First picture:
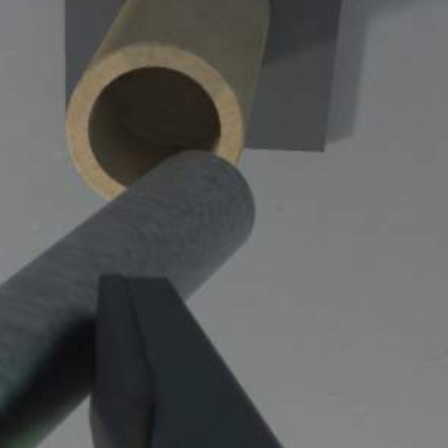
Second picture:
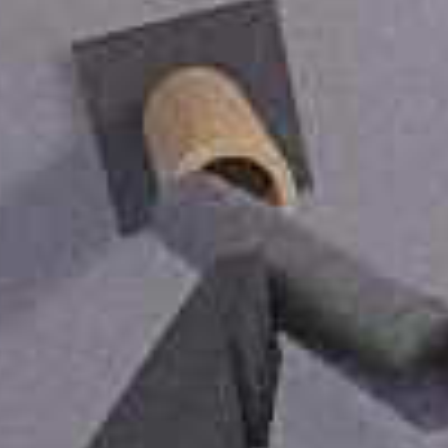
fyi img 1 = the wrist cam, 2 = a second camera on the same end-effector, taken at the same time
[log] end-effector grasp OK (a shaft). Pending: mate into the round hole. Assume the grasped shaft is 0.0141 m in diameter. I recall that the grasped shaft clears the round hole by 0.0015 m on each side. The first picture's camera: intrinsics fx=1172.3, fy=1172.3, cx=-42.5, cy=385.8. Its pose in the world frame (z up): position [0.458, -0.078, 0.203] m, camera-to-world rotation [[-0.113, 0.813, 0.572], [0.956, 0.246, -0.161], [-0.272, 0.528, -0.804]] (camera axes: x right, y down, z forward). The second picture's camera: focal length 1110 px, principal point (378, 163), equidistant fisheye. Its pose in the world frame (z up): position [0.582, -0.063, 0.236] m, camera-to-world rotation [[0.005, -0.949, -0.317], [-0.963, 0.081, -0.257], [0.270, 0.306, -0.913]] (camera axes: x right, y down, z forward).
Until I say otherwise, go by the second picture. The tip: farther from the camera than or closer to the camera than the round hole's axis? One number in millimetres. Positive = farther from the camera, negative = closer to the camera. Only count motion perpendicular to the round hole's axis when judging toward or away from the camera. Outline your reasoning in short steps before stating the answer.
The second picture: tip at (192, 212), round hole at (231, 203)
The first picture: tip at (199, 206), round hole at (153, 132)
Let g be the gap along the axis, d the offset away from the second picture's camera, and s the offset to the right in the second picture
s ≈ -6.8 mm
In the second picture it looks -1.1 mm out along the axis: 0.37 g + 0.93 d + 0.04 s = -1.1
In the first picture it looks 6.3 mm out along the axis: 0.37 g - 0.84 d + 0.4 s = 6.3
Solving: g = 11.7 mm, d = -5.6 mm
Final answer: -5.6
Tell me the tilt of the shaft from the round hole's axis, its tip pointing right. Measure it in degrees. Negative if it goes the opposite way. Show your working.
Tip at (192, 212)
50 mm back along its center line: (358, 318)
If it were straight, that would be at (240, 357)
The difference has a component of 125.0 px right
At about 8.2 px/mm, that's 125.0 / 8.2 = 15.2 mm
Its tail end leans asin(15.2 / 50) = 18° that way, so its tip points left
Final answer: -18
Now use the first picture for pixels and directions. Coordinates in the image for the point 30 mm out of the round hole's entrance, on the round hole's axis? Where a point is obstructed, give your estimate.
(115, 230)
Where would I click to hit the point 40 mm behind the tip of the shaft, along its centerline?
(30, 352)
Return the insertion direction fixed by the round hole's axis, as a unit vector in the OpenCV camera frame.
[0.27, -0.53, 0.80]
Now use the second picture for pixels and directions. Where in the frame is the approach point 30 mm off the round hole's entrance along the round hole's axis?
(261, 271)
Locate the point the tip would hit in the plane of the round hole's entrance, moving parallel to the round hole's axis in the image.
(184, 188)
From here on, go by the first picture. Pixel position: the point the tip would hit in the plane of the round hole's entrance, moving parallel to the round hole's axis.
(209, 169)
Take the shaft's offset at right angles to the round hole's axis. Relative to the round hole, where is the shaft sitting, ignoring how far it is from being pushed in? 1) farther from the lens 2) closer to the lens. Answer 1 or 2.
1
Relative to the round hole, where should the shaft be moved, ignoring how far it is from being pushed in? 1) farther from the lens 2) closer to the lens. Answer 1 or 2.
2
